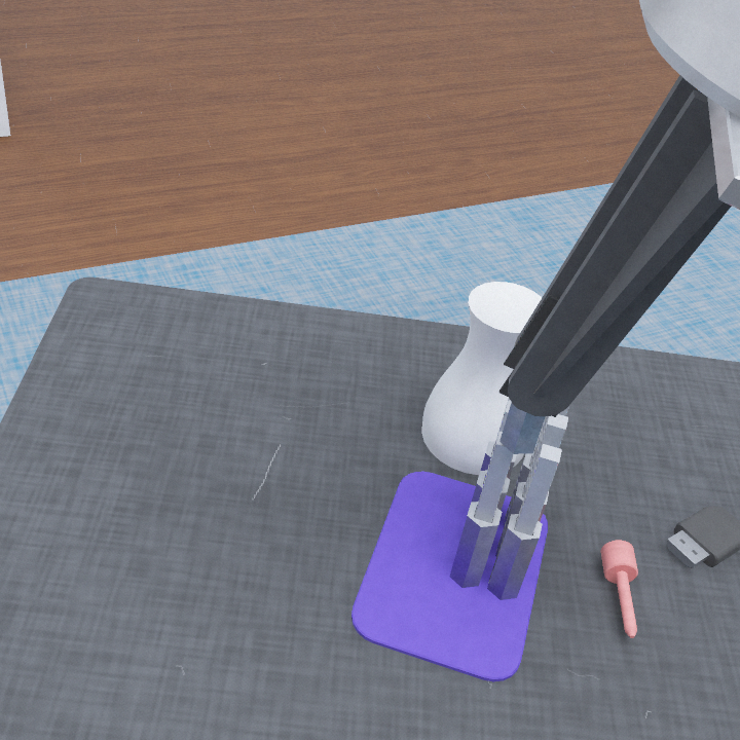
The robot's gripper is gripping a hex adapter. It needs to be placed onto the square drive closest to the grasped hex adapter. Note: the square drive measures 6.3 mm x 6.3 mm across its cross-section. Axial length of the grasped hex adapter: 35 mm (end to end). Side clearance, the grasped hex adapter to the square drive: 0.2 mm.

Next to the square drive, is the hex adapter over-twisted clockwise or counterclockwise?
clockwise
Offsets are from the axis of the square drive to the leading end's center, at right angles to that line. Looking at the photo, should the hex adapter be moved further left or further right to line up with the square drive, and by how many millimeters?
Further left, 3.6 mm
